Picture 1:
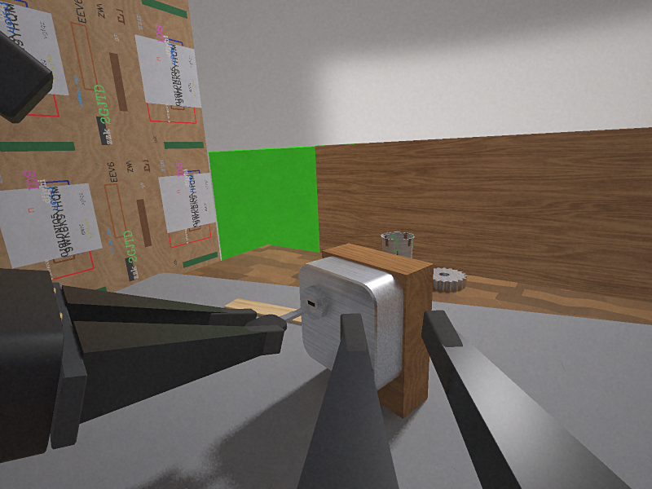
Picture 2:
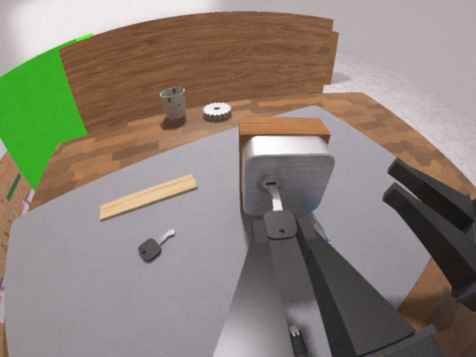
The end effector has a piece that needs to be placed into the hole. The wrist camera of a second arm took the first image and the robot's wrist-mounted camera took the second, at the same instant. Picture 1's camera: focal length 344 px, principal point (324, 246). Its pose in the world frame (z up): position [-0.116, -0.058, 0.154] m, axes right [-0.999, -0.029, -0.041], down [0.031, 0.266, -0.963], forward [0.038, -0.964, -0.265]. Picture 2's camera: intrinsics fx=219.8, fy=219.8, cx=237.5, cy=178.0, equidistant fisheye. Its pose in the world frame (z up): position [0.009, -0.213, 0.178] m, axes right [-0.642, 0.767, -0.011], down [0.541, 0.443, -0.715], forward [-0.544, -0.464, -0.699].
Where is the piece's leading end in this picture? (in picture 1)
(308, 307)
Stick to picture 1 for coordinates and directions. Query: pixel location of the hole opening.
(311, 303)
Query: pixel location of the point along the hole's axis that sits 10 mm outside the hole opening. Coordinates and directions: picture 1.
(299, 308)
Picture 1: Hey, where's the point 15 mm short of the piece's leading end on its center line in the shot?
(290, 315)
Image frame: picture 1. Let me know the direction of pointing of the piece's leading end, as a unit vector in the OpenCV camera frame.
[0.75, -0.25, 0.61]
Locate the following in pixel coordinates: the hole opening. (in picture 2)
(270, 183)
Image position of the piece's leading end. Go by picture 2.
(272, 187)
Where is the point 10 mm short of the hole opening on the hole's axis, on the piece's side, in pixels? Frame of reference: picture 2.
(272, 193)
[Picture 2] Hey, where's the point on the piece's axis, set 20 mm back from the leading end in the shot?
(276, 208)
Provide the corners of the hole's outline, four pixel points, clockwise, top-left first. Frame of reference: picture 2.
(266, 182), (276, 182), (275, 184), (265, 185)
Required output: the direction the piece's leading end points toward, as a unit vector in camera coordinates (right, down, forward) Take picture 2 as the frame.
[-0.05, -0.73, 0.68]
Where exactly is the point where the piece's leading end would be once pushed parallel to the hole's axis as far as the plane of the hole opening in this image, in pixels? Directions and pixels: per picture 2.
(272, 184)
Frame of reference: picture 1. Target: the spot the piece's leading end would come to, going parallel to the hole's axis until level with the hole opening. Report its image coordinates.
(312, 305)
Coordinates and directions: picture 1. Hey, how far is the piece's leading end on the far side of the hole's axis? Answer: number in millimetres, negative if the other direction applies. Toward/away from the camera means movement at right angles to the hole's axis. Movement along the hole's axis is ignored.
0
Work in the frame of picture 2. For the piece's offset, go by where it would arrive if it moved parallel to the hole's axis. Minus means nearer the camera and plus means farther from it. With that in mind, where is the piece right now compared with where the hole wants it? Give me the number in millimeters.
+1 mm
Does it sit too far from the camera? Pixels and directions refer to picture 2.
Yes.
